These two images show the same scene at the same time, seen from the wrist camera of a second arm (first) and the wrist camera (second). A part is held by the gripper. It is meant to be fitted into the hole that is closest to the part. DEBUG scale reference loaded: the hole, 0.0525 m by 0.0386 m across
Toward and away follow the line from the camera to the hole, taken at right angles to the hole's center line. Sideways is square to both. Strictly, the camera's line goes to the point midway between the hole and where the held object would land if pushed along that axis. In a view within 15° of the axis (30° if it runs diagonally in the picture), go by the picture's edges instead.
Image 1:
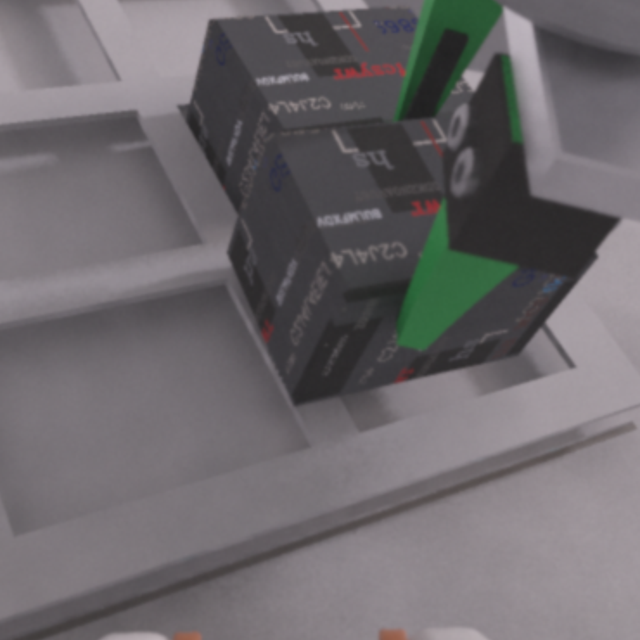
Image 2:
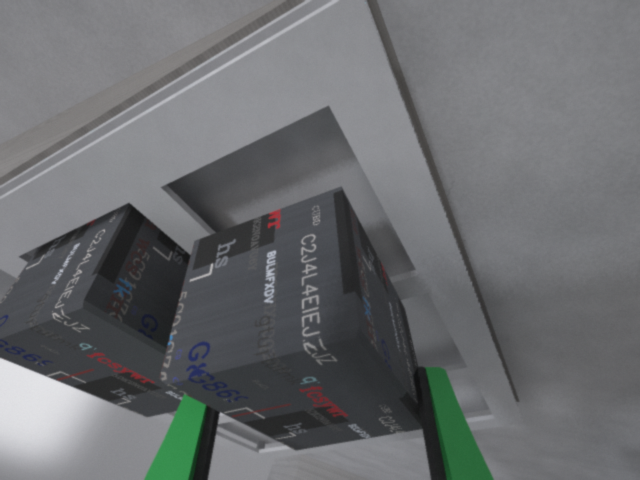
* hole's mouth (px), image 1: [425, 319]
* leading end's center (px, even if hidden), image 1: [372, 307]
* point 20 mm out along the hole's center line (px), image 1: [466, 252]
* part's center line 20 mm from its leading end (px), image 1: [408, 241]
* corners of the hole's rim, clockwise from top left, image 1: [268, 269], [478, 227], [577, 367], [359, 432]
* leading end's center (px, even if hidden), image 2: [312, 275]
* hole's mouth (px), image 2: [304, 236]
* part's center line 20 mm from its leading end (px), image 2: [315, 349]
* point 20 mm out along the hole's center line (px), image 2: [301, 309]
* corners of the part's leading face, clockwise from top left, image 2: [201, 239], [338, 188], [400, 304], [296, 332]
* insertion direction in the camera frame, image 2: [0.00, -0.73, 0.69]
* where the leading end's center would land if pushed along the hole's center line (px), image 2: [313, 268]
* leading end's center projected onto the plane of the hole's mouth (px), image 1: [368, 315]
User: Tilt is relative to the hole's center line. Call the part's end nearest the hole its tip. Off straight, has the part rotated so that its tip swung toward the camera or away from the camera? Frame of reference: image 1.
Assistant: Away from the camera
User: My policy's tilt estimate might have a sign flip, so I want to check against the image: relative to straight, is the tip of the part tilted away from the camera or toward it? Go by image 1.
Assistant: The tip is tilted away from the camera.
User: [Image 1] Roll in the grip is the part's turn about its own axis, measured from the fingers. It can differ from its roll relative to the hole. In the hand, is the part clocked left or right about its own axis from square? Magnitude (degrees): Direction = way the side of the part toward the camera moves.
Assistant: 26 degrees right
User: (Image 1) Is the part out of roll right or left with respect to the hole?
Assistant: left
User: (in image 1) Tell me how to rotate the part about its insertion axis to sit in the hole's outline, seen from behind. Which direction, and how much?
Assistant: Counterclockwise, 3 degrees
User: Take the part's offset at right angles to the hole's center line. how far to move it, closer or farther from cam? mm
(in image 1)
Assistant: farther, 6.6 mm
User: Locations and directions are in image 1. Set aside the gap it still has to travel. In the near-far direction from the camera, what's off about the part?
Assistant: It's too near the camera.
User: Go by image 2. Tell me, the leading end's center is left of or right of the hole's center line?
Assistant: right
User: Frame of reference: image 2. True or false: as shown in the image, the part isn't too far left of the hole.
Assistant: True
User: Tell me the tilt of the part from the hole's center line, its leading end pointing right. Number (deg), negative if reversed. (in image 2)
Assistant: -3
